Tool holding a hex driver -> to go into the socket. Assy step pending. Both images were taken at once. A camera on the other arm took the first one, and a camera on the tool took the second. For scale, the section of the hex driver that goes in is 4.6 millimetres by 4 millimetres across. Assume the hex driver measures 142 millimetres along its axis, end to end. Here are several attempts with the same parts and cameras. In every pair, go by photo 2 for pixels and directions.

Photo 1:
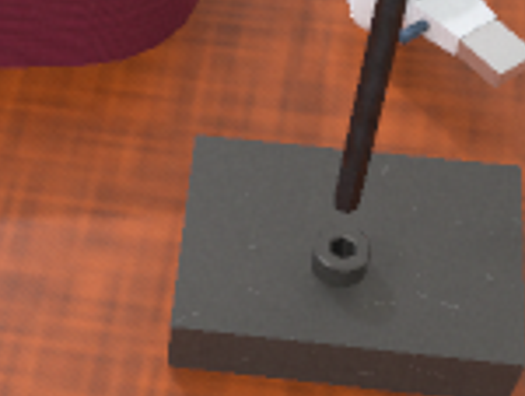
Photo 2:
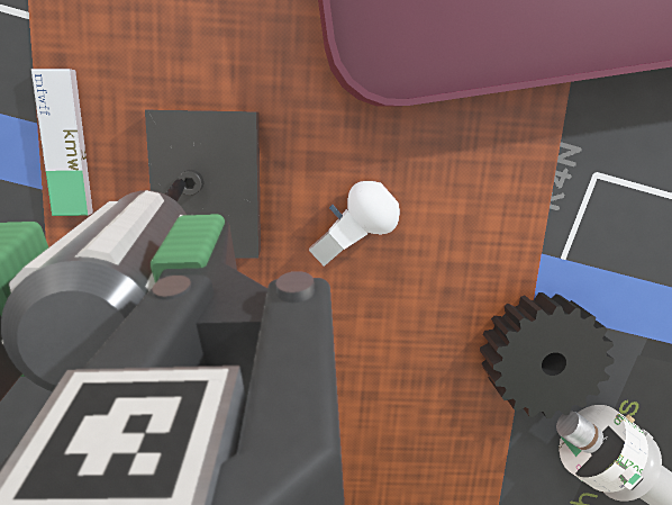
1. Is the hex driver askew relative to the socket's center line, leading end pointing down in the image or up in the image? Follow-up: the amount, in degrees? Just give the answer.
1° up
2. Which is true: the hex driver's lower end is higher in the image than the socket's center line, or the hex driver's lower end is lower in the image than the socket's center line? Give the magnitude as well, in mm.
1.4 mm higher
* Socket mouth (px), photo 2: (188, 183)

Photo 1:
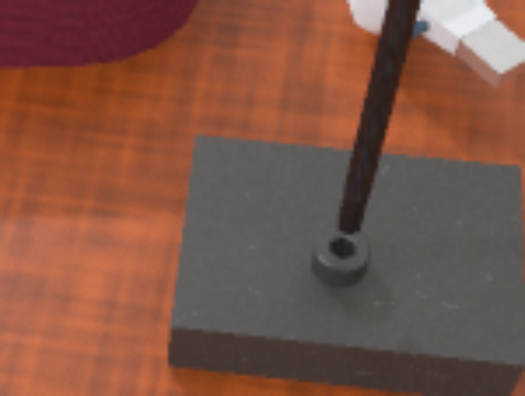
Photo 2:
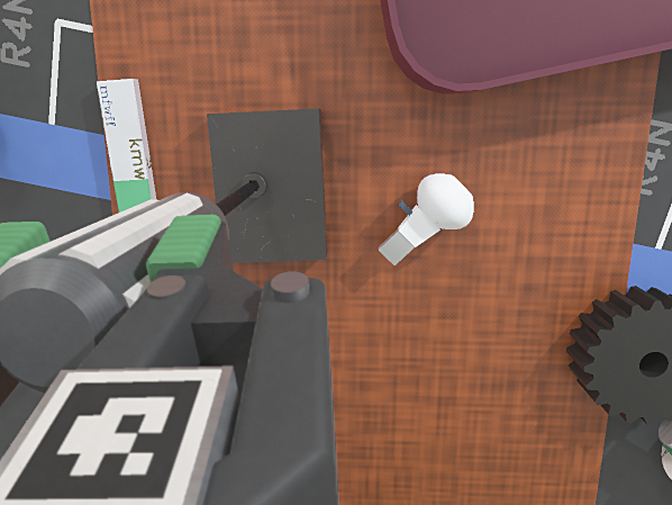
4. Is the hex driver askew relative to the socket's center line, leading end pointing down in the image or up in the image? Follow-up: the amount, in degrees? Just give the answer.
0°
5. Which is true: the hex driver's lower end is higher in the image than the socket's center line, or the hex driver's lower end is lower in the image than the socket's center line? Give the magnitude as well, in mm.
0.0 mm
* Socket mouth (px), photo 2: (253, 186)

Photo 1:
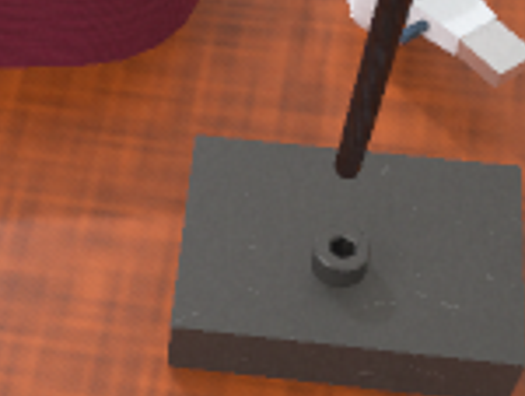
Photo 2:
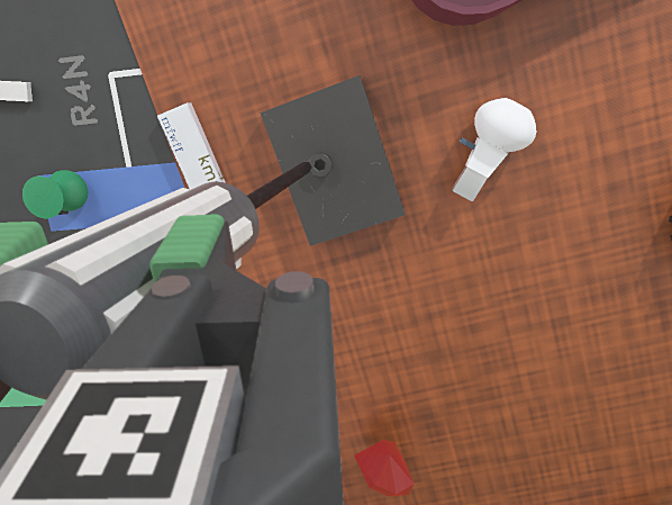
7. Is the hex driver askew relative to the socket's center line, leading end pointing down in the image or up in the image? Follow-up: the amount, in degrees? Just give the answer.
3° up
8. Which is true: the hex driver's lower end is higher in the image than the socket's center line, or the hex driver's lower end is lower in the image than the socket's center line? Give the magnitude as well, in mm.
2.0 mm higher
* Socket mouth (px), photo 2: (319, 165)

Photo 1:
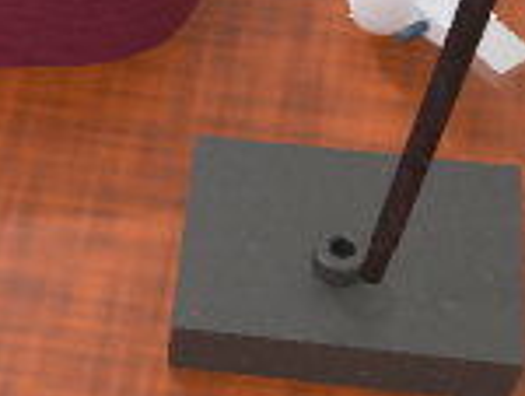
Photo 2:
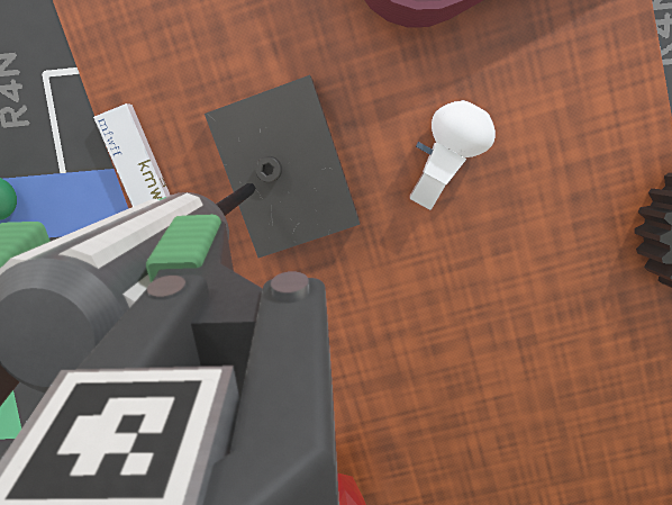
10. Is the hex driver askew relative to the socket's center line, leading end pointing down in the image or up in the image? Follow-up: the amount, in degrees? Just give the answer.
3° up
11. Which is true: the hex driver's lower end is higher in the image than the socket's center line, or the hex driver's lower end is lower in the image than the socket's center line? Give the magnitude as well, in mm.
7.0 mm lower
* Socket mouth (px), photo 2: (267, 169)
